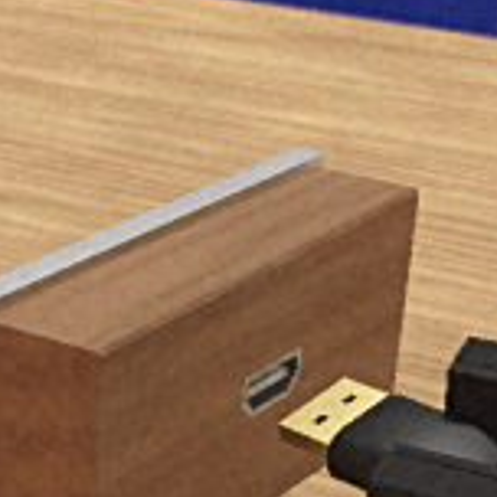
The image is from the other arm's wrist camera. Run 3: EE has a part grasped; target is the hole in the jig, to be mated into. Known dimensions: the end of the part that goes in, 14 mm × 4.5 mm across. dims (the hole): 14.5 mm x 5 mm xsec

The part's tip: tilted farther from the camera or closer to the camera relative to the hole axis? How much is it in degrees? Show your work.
Tip at (311, 413)
10 mm back along its center line: (368, 436)
If it were straight, that would be at (376, 432)
The difference has a component of 4.5 px closer to the camera
At about 2.89 px/mm, that's 4.5 / 2.89 = 1.6 mm
Its back end leans asin(1.6 / 10) = 9° that way, so its tip points farther from the camera
Final answer: farther, 9 degrees
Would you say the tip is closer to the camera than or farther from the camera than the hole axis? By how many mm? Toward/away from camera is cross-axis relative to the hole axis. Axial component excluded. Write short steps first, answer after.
Tip at (311, 413), hole at (271, 383)
Gap along the axis ≈ 13.6 mm
Pushed straight in, it lands at (227, 388)
Its miss has a component of 40.9 px closer to the camera
Scale that way ≈ 3.1 px/mm
Offset = 40.9 / 3.1 = 13.2 mm
Final answer: closer, 13.2 mm
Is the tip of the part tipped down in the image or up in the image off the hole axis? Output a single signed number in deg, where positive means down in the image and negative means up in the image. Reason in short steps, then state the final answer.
Tip at (311, 413)
10 mm back along its center line: (368, 436)
If it were straight, that would be at (376, 432)
The difference has a component of 5.9 px down in the image
At about 7.47 px/mm, that's 5.9 / 7.47 = 0.8 mm
Its back end leans asin(0.8 / 10) = 5° that way, so its tip points up in the image
Final answer: -5
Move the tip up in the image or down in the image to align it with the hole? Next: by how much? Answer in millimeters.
up, 2.5 mm
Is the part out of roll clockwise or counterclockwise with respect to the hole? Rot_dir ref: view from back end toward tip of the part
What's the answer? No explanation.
counterclockwise
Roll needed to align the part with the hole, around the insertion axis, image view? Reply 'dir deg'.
cw 12
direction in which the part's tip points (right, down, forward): [-0.67, -0.38, 0.63]
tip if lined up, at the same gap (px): (353, 407)
